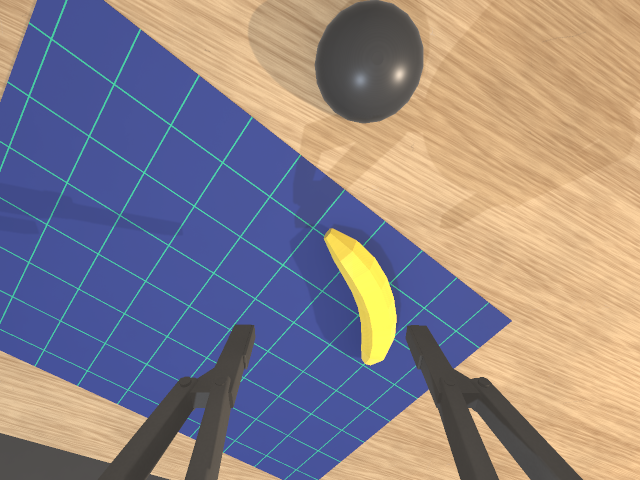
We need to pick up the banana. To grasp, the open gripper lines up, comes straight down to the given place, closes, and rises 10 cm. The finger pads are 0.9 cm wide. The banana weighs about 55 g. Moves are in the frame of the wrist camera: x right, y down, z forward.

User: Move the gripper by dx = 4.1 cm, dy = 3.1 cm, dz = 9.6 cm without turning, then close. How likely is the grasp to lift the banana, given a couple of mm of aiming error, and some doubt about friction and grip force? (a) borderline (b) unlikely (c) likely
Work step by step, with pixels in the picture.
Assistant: Open fingertips: (325, 335) and (423, 335)
Their height above the table: 0.7 cm
Way in: clear.
The fingers overlap it by 1.8 cm from their tips.
Width at the pads: 2.7 cm
Once gripped, the pads press on it head-on.
Weight: about 55 g
Center of mass: (369, 303), 3.6 cm horizontally from the middle of where it's gripped
The pads can hold that.
Answer: c
